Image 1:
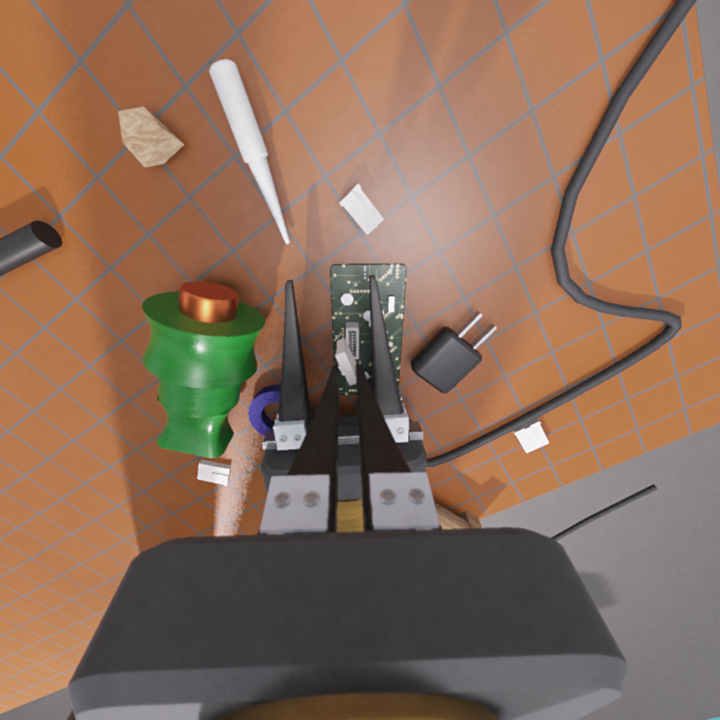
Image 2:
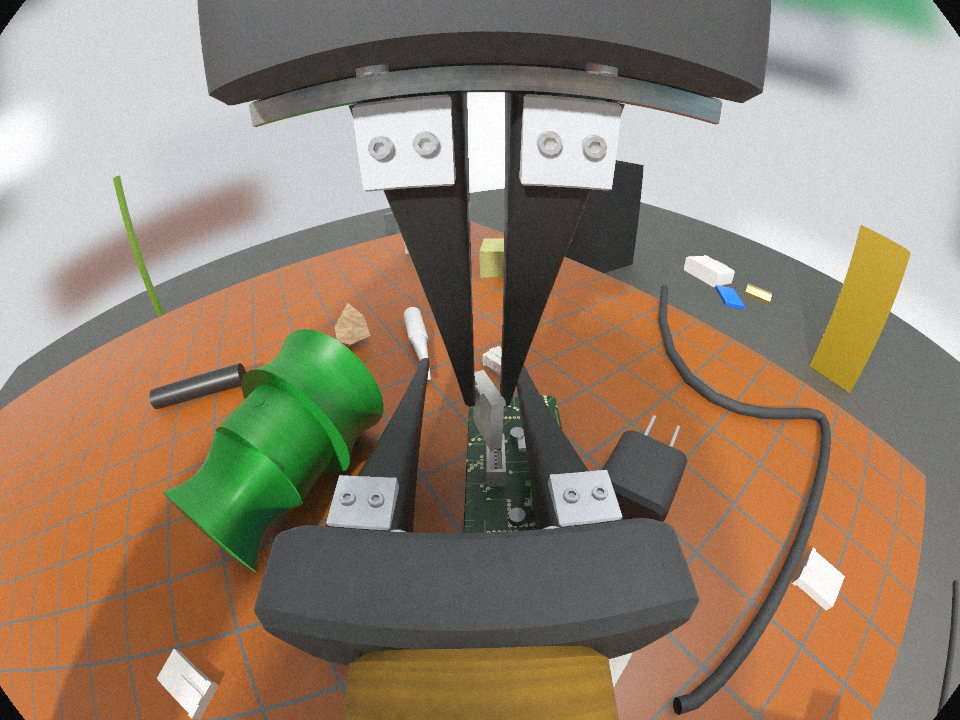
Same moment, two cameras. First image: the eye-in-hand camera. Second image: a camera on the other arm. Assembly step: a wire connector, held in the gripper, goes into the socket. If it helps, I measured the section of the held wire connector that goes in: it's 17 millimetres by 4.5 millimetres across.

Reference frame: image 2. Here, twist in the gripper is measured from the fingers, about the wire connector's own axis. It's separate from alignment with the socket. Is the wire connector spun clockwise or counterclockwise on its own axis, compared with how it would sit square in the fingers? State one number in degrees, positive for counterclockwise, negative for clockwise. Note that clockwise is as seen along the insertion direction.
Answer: 22
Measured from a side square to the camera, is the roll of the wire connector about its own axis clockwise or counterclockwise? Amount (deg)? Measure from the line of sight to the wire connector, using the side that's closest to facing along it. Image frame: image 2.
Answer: 23° counterclockwise
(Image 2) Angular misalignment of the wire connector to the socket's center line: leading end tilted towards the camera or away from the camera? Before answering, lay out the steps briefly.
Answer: If it were straight, the wire connector would be seen about 42° from end-on
It's seen about 44° from end-on
Its rear end leans 44 - 42 = 2° away from the camera, so its leading end points towards the camera
=> towards
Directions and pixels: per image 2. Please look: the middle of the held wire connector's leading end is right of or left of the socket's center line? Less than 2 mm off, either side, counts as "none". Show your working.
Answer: Leading end at x=487, y=434, socket at x=495, y=451
Gap along the axis ≈ 10.8 mm
Pushed straight in, it lands at x=487, y=452
Its miss has a component of 7.7 px left
Scale that way ≈ 2.5 px/mm
Offset = 7.7 / 2.5 = 3.1 mm
=> left
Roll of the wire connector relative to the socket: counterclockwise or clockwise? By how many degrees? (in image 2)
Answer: 22° counterclockwise
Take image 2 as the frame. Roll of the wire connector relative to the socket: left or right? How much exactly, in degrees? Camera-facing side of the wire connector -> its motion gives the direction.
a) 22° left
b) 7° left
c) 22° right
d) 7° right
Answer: c
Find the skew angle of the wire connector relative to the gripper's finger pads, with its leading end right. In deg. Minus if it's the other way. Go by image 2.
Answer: 0
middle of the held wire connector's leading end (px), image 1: x=346, y=351
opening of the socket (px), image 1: x=352, y=344
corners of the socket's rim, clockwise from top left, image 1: x=348, y=330, x=356, y=330, x=356, y=357, x=348, y=357
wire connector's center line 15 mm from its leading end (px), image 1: x=347, y=362
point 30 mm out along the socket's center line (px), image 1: x=352, y=366
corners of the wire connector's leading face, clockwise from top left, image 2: x=473, y=421, x=484, y=418, x=501, y=448, x=490, y=451
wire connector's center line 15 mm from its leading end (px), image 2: x=487, y=405
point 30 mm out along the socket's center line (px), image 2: x=494, y=396
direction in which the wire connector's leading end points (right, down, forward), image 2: [0.01, 0.82, 0.57]
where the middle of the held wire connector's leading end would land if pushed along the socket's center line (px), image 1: x=347, y=344
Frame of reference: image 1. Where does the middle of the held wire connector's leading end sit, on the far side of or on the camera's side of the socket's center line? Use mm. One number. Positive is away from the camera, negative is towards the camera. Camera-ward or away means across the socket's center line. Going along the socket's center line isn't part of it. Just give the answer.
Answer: 0.3
